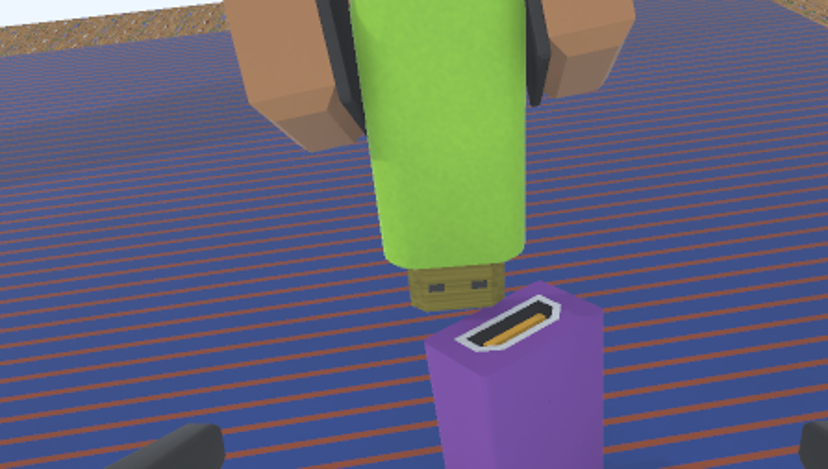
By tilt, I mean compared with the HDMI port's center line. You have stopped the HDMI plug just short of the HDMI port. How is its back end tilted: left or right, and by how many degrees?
Right, 3°

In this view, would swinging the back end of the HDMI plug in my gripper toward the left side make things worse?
No

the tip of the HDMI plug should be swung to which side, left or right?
right

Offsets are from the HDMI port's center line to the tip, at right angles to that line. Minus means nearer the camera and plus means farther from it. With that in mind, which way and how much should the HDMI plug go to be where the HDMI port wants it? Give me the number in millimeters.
-5.0 mm

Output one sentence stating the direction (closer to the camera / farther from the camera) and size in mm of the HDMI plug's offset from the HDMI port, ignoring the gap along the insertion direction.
The HDMI plug is 5.0 mm farther from the camera.

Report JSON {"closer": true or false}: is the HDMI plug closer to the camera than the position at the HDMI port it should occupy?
{"closer": false}

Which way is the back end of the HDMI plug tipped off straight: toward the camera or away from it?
The back end is tipped toward the camera.

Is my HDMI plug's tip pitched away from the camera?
Yes.

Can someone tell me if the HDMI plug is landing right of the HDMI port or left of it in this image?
It's landing left of it.

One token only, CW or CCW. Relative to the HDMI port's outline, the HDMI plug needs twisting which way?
CCW

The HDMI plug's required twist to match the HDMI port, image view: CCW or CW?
CCW

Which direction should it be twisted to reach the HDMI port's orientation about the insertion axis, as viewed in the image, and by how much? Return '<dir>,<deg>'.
counterclockwise,35
